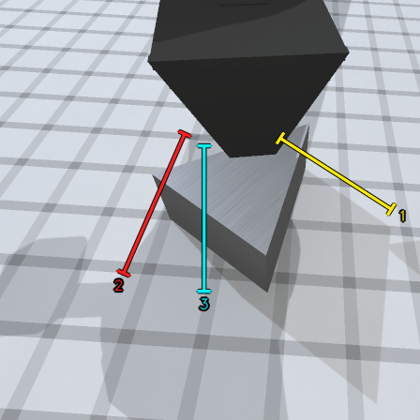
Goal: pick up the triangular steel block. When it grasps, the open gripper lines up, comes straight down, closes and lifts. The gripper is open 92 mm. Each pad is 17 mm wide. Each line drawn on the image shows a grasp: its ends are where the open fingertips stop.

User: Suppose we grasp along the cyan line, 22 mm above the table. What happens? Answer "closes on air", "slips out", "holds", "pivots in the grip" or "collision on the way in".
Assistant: slips out
